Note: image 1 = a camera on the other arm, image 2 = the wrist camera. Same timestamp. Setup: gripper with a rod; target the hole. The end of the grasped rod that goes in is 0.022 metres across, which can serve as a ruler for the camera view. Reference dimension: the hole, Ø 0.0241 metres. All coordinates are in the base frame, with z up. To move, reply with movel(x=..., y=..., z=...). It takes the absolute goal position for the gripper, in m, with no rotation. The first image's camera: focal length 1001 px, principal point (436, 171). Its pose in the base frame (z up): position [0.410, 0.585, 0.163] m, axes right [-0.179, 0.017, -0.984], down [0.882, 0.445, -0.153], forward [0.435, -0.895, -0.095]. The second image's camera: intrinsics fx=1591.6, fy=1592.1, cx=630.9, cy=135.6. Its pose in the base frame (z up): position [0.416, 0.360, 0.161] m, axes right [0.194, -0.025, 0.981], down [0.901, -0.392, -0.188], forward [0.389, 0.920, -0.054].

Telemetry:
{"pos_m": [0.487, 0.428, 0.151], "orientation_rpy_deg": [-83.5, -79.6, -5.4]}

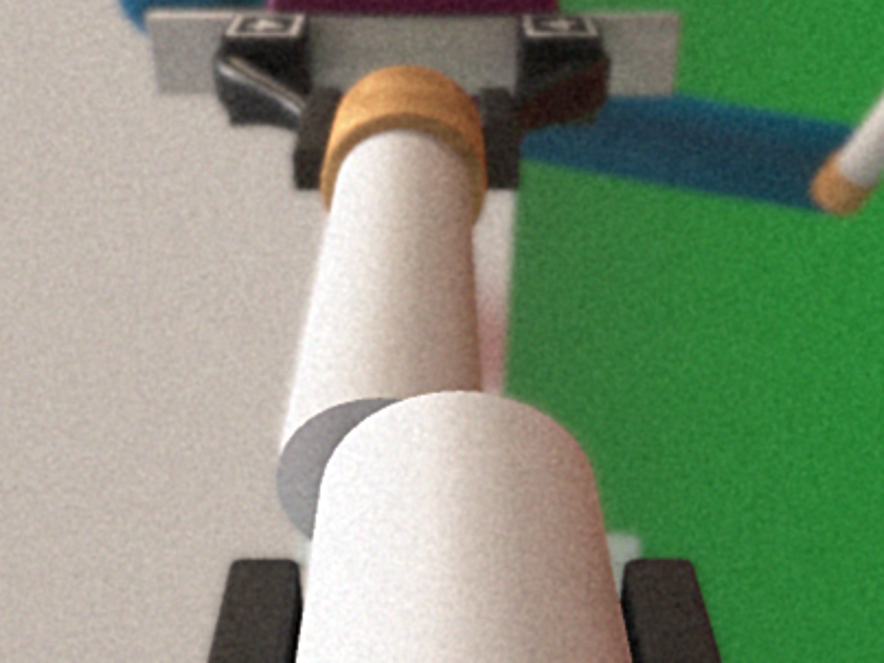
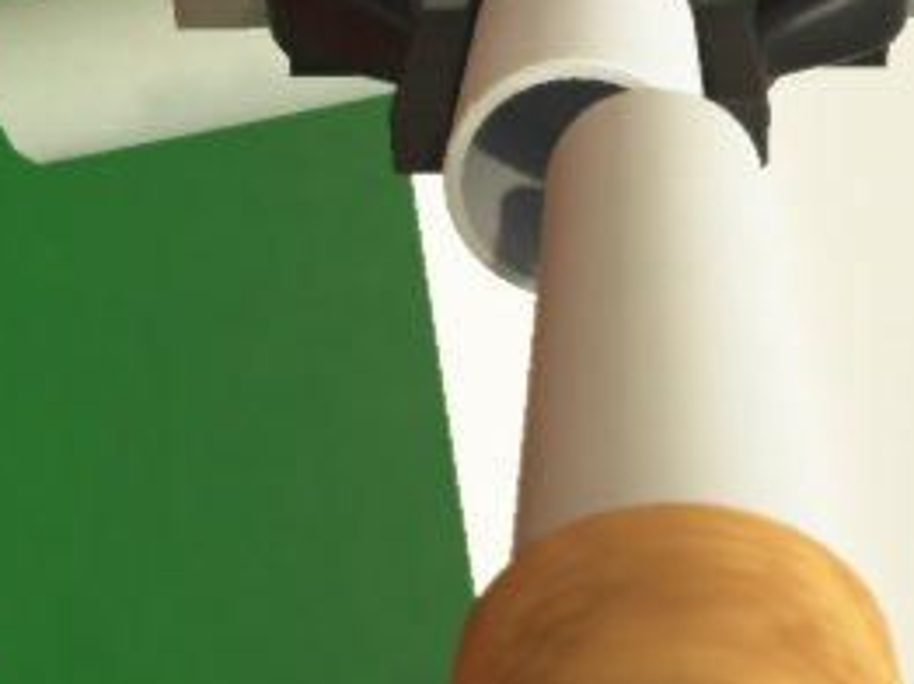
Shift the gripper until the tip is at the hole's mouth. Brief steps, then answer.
Now at [0.487, 0.428, 0.151]
Move by [-0.001, 0.002, -0.008]
x: 0.487 - 0.001 = 0.486
y: 0.428 + 0.002 = 0.430
z: 0.151 - 0.008 = 0.143
Answer: movel(x=0.486, y=0.430, z=0.143)
